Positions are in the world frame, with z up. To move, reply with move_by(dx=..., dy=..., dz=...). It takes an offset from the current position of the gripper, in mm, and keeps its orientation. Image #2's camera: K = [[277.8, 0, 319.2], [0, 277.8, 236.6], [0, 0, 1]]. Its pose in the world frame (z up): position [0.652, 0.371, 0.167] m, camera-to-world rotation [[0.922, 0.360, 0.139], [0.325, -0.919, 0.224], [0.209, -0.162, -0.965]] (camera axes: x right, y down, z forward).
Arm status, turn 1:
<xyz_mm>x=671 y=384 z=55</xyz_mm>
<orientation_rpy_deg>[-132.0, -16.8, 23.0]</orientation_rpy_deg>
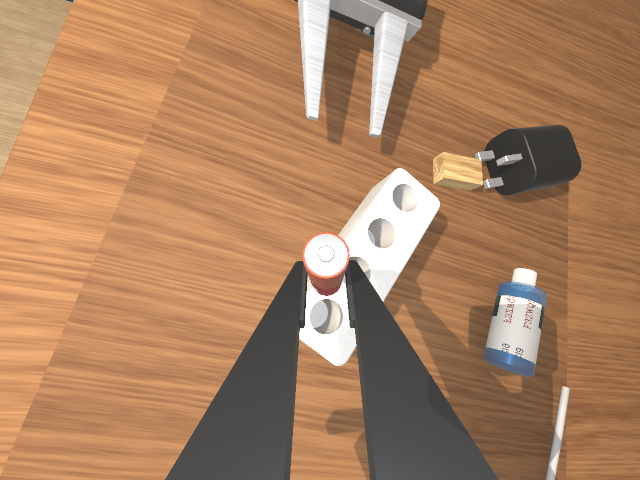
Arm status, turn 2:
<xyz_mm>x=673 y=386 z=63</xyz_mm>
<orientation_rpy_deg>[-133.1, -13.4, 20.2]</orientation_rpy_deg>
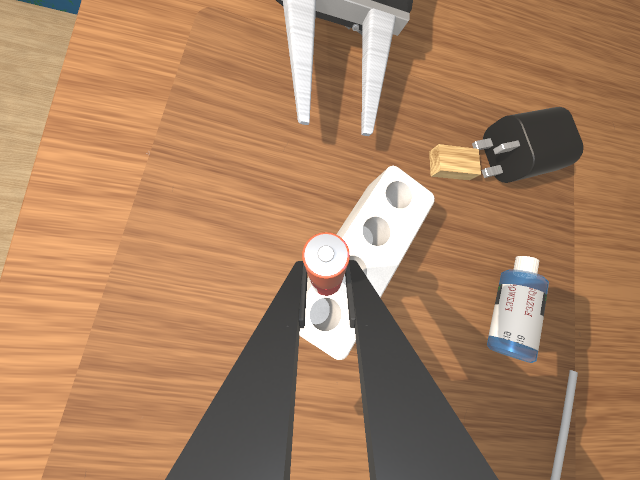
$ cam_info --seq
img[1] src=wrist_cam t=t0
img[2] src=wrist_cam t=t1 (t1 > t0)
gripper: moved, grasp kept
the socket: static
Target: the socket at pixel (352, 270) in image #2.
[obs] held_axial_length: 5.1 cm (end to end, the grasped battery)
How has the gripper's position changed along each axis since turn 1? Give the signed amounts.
x=2 y=2 z=8
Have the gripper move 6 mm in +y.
move_by(dx=0, dy=6, dz=0)
